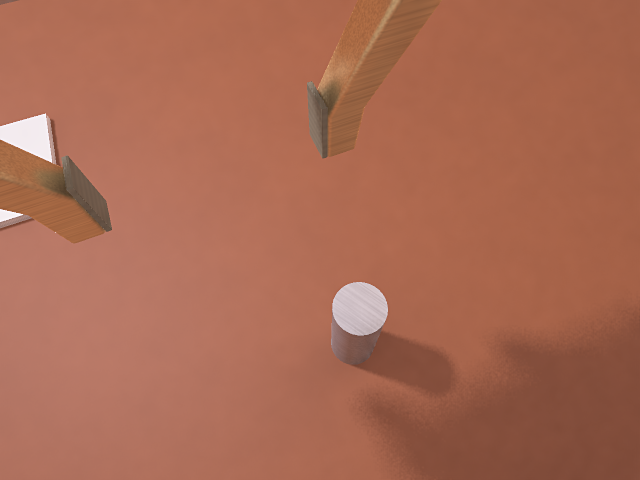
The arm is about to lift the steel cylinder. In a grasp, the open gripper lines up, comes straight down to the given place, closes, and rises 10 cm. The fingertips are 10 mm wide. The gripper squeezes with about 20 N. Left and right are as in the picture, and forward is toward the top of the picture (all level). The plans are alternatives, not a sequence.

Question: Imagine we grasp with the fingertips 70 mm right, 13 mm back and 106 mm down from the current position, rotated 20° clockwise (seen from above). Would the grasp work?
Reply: No

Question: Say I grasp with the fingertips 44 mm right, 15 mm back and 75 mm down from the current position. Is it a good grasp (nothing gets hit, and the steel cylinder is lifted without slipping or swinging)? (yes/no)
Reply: yes

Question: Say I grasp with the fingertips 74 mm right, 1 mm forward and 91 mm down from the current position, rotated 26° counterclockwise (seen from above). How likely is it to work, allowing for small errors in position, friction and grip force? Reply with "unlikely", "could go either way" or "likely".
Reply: unlikely

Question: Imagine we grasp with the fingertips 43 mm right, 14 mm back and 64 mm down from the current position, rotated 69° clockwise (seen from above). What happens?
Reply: The fingers miss it, and close on air.

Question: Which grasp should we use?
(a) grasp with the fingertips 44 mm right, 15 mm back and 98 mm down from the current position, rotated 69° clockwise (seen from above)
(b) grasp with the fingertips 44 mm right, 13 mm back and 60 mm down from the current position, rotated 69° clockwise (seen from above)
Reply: (a)

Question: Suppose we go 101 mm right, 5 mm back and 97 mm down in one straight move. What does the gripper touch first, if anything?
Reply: The steel cylinder
